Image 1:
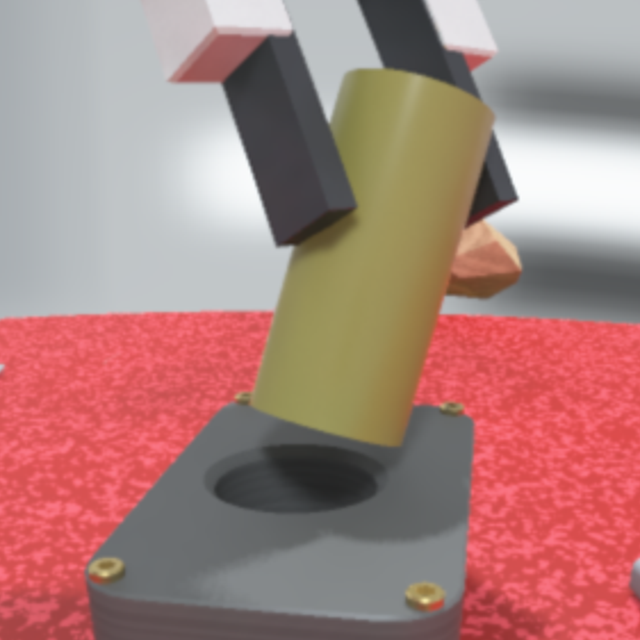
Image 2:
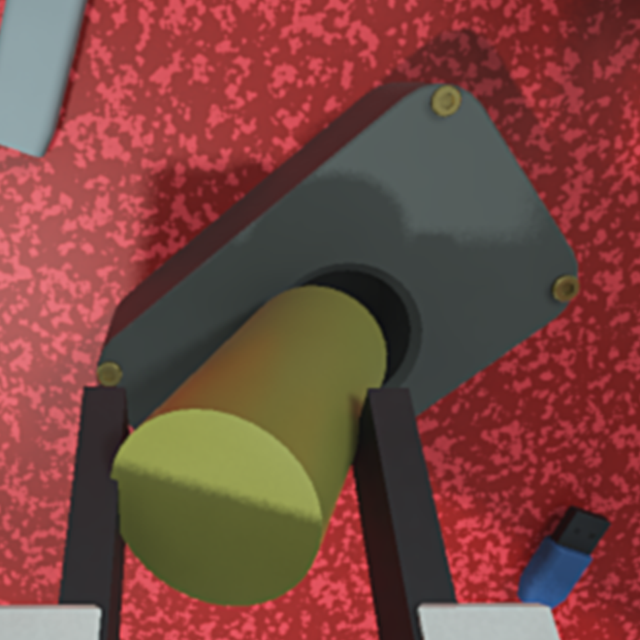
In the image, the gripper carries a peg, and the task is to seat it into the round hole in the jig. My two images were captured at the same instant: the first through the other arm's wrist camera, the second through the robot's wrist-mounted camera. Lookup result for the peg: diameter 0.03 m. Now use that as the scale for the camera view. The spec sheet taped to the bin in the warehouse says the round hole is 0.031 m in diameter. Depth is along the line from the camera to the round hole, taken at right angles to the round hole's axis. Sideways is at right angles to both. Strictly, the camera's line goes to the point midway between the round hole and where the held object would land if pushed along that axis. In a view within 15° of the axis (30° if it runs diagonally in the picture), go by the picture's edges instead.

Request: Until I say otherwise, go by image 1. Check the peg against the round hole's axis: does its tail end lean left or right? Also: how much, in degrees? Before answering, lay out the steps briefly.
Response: Tip at [325, 424]
50 mm back along its center line: [396, 173]
If it were straight, that would be at [325, 158]
The difference has a component of 74.8 px right
At about 5.51 px/mm, that's 74.8 / 5.51 = 13.6 mm
Its tail end leans asin(13.6 / 50) = 16° that way, so its tip points left
So: 16° right
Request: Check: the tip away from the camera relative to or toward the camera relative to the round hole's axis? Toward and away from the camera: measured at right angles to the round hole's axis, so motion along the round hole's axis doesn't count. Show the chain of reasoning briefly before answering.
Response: Image 1: tip at [325, 424], round hole at [295, 475]
Image 2: tip at [313, 356], round hole at [343, 341]
Let g be the gap along the axis, d the offset away from image 1's camera, and s the offset to the right in image 1
s ≈ 5.7 mm
In image 1 it looks 9.7 mm out along the axis: 0.93 g + 0.37 d - 0.01 s = 9.7
In image 2 it looks -6.8 mm across the axis (right is positive): -0.95 d - 0.31 s = -6.8
Solving: g = 8.4 mm, d = 5.3 mm
So: Away
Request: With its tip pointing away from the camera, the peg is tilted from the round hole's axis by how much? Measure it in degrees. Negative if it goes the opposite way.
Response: -13
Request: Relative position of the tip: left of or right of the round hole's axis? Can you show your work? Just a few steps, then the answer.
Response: Tip at [325, 424], round hole at [295, 475]
Gap along the axis ≈ 8.4 mm
Pushed straight in, it lands at [325, 465]
Its miss has a component of 29.9 px right
Scale that way ≈ 5.23 px/mm
Offset = 29.9 / 5.23 = 5.7 mm
So: Right
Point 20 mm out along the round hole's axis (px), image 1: [294, 373]
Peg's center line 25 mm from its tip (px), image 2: [285, 400]
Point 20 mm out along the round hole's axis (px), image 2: [362, 374]
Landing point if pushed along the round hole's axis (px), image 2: [308, 343]
